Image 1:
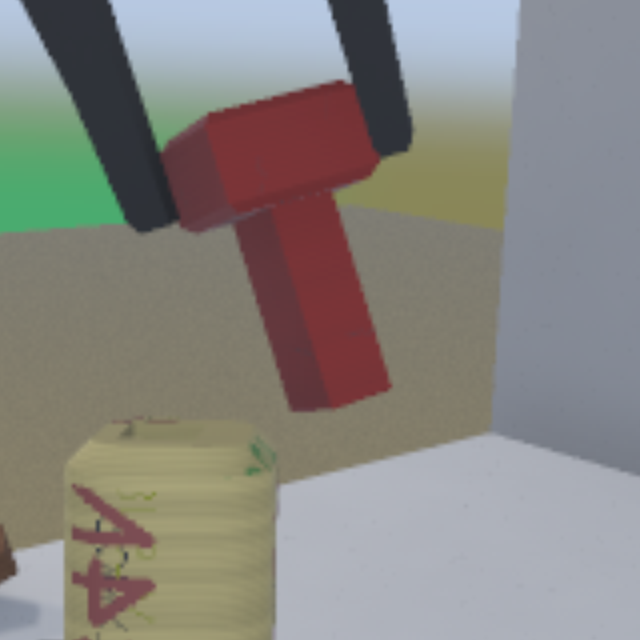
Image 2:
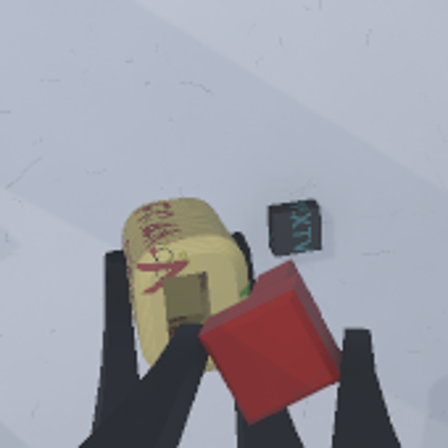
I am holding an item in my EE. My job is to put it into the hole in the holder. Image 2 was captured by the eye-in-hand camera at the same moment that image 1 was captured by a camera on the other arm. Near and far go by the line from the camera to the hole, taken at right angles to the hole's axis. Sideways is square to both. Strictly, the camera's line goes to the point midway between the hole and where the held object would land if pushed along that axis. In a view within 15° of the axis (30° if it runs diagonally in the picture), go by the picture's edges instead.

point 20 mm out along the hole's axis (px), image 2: (206, 354)
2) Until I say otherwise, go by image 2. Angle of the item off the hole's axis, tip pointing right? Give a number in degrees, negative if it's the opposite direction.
17
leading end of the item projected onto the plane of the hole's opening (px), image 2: (286, 288)
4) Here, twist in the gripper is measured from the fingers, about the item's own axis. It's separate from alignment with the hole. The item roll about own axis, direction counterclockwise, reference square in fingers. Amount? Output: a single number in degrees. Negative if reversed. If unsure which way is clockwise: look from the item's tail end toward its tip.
29
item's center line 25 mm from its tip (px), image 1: (259, 136)
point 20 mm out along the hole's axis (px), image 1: (165, 209)
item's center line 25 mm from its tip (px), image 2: (272, 354)
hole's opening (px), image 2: (188, 308)
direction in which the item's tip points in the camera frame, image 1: [0.29, 0.95, 0.09]
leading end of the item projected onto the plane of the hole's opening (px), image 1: (339, 433)
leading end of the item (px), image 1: (340, 401)
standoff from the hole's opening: 3.0 mm
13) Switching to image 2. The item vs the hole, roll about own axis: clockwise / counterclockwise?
counterclockwise
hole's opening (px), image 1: (163, 430)
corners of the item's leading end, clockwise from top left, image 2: (258, 274), (291, 258), (321, 313), (288, 329)
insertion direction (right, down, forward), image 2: [-0.34, -0.15, 0.93]
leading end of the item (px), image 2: (290, 294)
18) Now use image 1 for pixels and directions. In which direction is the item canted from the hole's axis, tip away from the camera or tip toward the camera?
toward
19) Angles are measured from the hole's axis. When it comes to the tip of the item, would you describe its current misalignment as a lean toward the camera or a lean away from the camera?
Toward
